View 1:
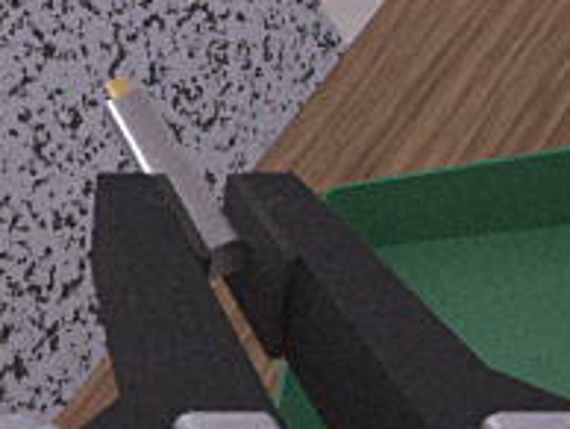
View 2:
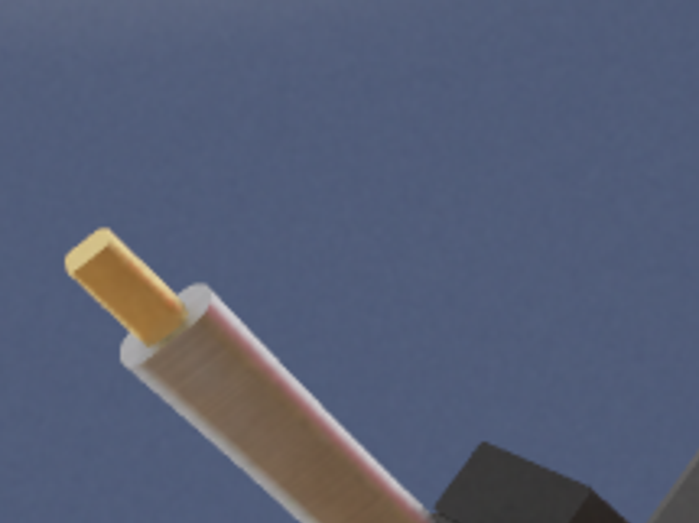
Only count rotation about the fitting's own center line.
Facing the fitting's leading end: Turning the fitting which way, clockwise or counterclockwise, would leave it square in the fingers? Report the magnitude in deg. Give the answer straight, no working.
27 deg counterclockwise
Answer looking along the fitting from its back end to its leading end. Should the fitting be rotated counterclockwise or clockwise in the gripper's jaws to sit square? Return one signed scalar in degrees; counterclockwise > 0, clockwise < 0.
-27
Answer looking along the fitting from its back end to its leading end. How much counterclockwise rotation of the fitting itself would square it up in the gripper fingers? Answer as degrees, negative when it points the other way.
-27
